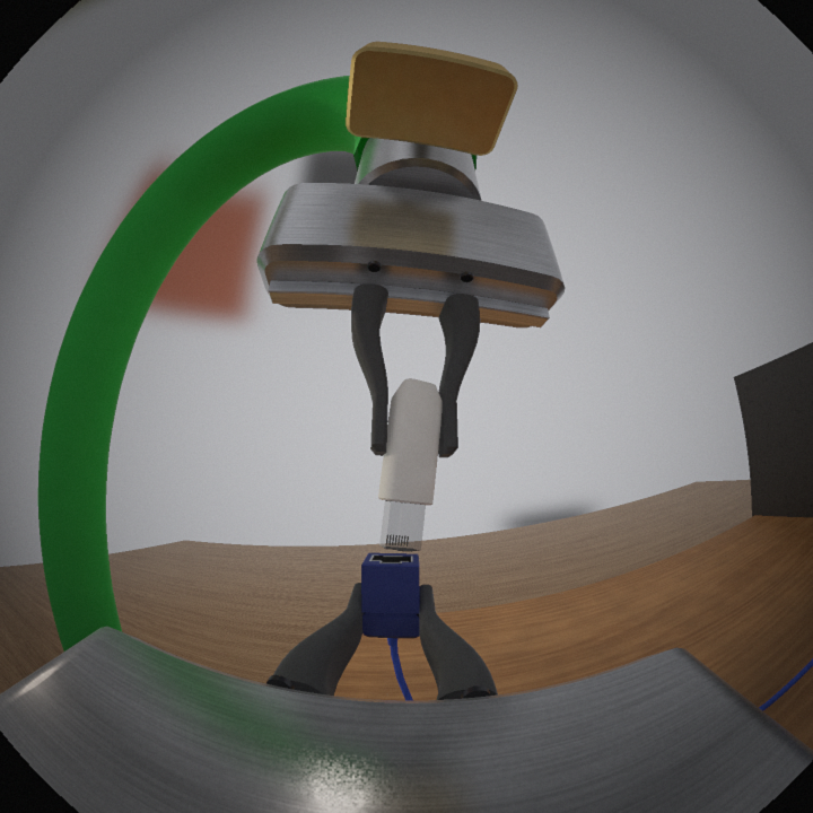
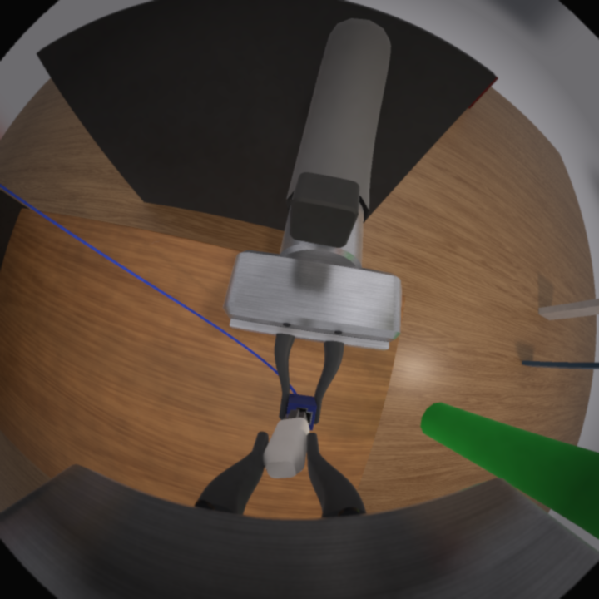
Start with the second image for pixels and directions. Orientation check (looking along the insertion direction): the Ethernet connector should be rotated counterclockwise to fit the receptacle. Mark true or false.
False

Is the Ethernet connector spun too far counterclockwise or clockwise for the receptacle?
Counterclockwise

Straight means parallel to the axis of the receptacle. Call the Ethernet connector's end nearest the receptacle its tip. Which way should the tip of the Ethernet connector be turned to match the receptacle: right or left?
Left

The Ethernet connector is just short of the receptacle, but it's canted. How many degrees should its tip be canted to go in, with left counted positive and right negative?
+7°

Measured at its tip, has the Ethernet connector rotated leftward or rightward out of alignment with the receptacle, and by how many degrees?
Rightward, 7°

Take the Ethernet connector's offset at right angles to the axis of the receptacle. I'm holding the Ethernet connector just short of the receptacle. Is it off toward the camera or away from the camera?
It's off toward the camera.

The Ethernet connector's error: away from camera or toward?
Toward the camera.

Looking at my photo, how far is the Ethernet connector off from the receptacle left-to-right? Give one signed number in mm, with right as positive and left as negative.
-2.4 mm

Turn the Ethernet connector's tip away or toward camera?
away
